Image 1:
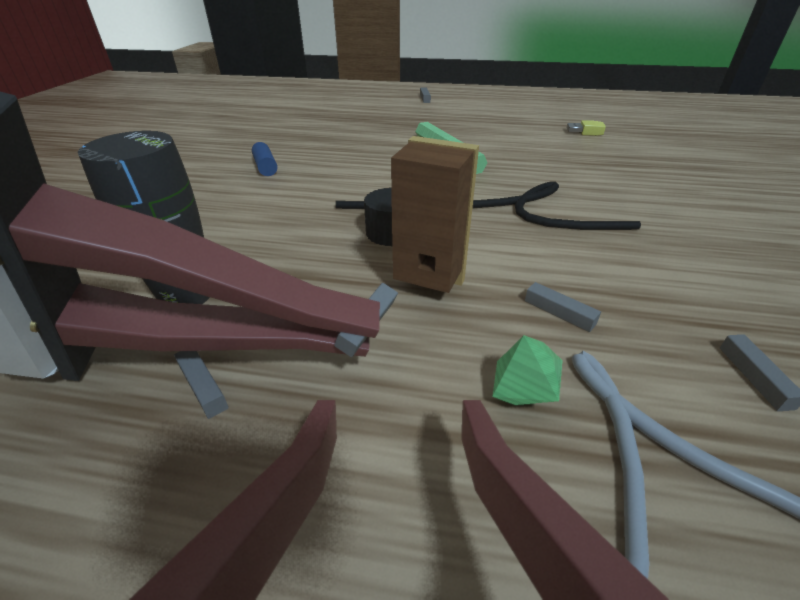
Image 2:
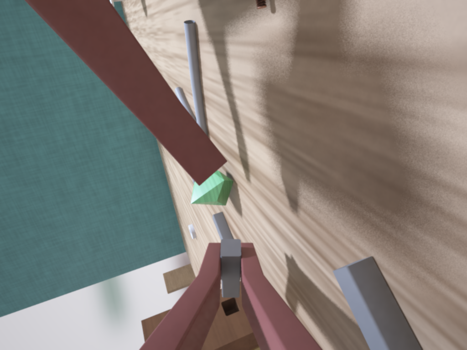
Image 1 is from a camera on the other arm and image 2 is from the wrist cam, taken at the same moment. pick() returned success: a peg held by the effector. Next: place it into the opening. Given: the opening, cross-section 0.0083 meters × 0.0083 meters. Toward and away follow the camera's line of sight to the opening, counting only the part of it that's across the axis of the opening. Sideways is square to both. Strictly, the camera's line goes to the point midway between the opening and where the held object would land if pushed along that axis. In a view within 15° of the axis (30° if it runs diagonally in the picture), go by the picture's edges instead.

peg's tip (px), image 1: [387, 293]
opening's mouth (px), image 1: [426, 262]
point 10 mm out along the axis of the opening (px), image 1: [418, 274]
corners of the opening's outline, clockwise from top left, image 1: [418, 253], [435, 257], [434, 272], [417, 268]
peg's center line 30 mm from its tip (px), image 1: [349, 341]
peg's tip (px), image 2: [230, 289]
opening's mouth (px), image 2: [230, 306]
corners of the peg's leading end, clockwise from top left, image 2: [222, 281], [239, 281], [239, 297], [222, 297]
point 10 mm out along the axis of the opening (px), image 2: [229, 296]
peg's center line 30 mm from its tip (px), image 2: [230, 251]
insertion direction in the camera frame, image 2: [0.05, 0.78, 0.63]
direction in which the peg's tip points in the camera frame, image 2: [0.00, 0.75, 0.66]
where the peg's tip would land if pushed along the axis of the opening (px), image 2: [233, 318]
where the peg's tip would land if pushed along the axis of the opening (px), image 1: [413, 258]

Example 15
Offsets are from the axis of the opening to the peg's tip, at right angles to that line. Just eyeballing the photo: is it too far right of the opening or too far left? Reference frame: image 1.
It's too far left.

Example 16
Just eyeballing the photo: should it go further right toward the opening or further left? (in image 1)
It should go further right.

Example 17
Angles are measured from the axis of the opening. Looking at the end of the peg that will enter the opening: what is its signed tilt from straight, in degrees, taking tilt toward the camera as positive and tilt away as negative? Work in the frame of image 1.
3°

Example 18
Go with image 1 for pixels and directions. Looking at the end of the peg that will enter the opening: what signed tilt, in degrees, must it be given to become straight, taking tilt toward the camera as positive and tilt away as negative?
-3°

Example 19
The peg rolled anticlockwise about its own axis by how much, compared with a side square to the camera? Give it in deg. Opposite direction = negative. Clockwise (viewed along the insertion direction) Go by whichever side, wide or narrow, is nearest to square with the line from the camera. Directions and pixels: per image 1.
8

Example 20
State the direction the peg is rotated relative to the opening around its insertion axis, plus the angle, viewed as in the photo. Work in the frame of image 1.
clockwise, 22°

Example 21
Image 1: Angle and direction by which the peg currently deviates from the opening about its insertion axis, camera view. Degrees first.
22° clockwise

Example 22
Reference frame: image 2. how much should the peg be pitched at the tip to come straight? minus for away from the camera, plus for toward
+2°

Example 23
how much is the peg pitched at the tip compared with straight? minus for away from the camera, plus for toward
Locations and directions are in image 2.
-2°
